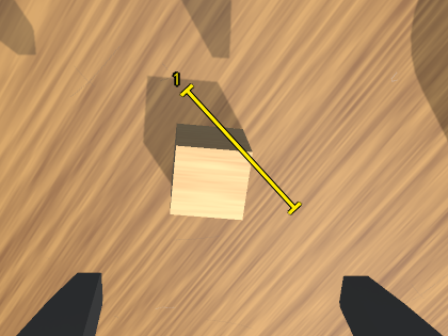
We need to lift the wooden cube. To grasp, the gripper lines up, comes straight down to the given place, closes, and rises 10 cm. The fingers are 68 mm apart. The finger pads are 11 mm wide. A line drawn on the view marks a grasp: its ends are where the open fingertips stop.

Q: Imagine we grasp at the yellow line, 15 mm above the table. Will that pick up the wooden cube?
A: No
